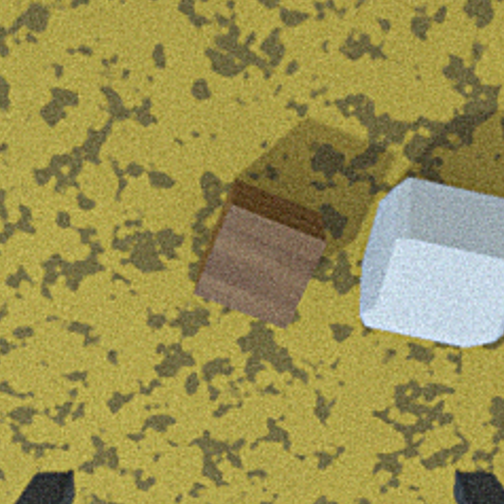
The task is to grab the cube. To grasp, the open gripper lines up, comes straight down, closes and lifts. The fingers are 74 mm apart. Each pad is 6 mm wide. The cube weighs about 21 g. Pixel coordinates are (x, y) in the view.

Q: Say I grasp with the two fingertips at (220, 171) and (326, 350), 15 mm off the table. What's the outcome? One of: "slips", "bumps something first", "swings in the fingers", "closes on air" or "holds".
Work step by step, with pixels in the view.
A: Way in: clear.
The fingers overlap it by 17 mm from their tips.
Width at the pads: 42 mm
Once gripped, the pads press on it about 15° from head-on.
Weight: about 21 g
Center of mass: (259, 251), 3 mm horizontally from the middle of where it's gripped
The pads can hold that.
Answer: holds
